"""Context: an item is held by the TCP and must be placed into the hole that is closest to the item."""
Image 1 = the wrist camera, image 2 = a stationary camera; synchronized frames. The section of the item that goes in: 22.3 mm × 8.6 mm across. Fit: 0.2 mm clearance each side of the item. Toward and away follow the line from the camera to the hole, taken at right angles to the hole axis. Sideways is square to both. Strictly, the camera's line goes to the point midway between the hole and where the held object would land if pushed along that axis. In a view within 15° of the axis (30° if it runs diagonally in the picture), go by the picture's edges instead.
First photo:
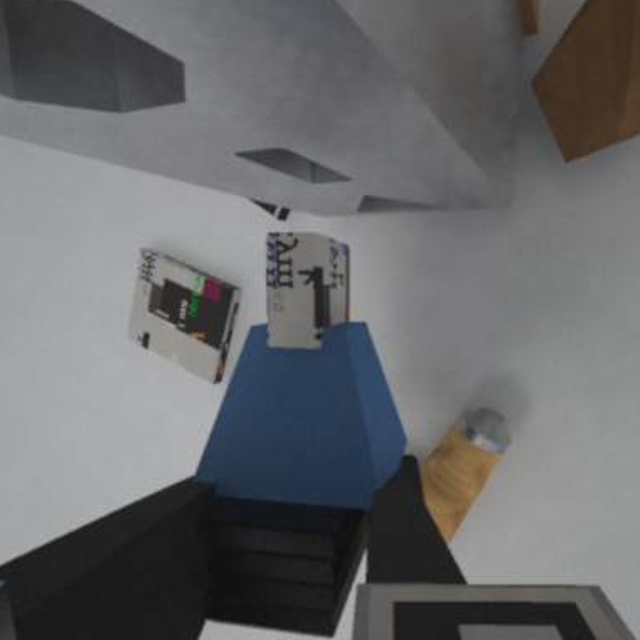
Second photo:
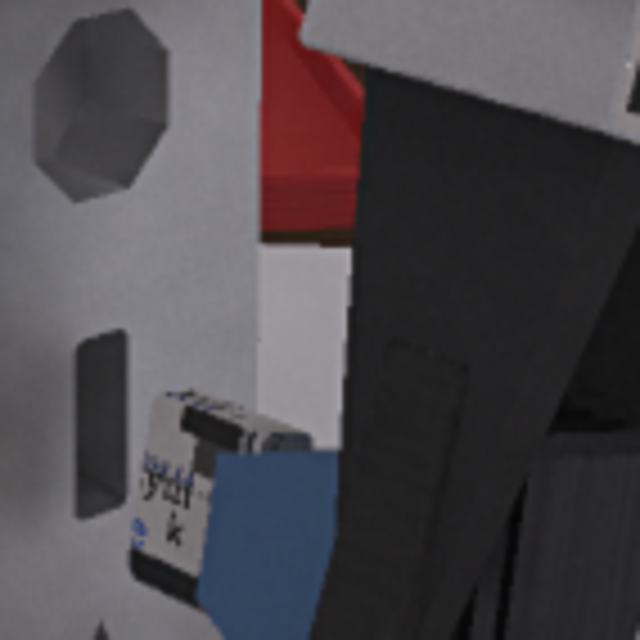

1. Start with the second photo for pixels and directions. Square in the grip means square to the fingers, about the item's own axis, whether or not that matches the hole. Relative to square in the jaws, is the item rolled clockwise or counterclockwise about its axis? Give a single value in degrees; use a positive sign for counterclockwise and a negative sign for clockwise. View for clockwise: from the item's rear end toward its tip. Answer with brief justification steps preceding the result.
Across its tip, its midline runs from (150, 572) to (177, 392)
Square in the fingers, that would run from (140, 572) to (187, 393)
So it's rolled about 9° counterclockwise
So: +9
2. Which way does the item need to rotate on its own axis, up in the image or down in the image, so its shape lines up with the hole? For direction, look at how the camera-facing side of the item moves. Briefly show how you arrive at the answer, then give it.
Across its tip, its midline runs from (150, 572) to (177, 392)
Matched to the hole, that would run from (165, 569) to (163, 395)
So it's rolled about 13° up in the image
So: Down
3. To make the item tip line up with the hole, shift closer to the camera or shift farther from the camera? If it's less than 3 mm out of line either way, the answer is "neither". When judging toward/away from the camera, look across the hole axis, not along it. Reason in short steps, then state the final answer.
The second photo: tip at (164, 482), hole at (101, 424)
The first photo: tip at (312, 239), hole at (300, 168)
Let g be the gap along the axis, d the offset away from the second photo's camera, and s the offset downward in the second photo
s ≈ 3.0 mm
In the second photo it looks 9.2 mm out along the axis: 0.75 g + 0.67 d = 9.2
In the first photo it looks 1.7 mm across the axis (right is positive): 1.0 d + 0.01 s = 1.7
Solving: g = 10.8 mm, d = 1.7 mm
So: neither
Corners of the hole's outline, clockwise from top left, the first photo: (229, 153), (283, 147), (356, 180), (312, 184)
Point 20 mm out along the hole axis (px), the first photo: (303, 293)
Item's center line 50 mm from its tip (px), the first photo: (315, 508)
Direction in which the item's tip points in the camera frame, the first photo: [0.02, -0.98, -0.17]
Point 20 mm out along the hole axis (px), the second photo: (222, 480)
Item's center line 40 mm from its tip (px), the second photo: (431, 600)
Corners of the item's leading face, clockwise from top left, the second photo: (153, 393), (201, 392), (174, 570), (126, 574)
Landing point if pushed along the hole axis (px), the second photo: (100, 452)
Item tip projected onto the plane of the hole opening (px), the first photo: (310, 173)
